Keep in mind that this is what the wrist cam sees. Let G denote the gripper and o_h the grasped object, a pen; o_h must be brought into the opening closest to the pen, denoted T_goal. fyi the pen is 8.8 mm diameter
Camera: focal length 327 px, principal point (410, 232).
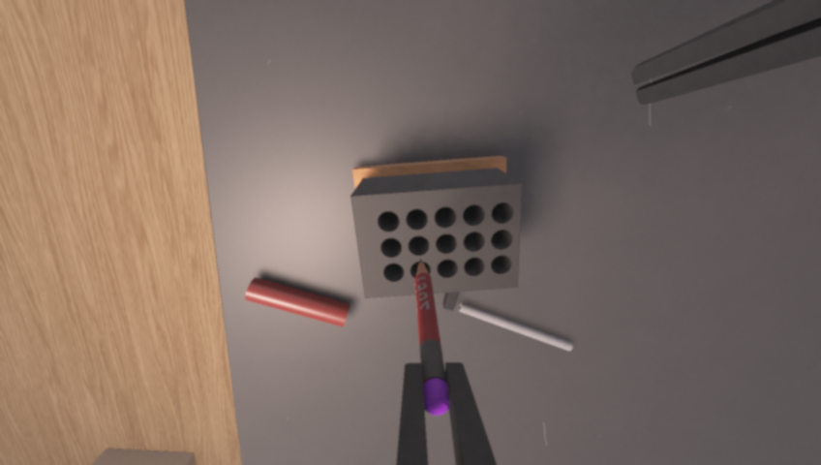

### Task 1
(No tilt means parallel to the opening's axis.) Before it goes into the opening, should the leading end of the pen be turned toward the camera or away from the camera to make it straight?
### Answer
away

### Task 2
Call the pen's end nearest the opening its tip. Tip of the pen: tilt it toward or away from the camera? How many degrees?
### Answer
Away, 8°

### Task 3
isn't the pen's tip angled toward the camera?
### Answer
yes

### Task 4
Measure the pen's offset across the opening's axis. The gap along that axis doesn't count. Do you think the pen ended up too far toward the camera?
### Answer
Yes

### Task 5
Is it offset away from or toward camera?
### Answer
Toward

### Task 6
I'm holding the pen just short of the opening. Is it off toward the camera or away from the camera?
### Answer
It's off toward the camera.
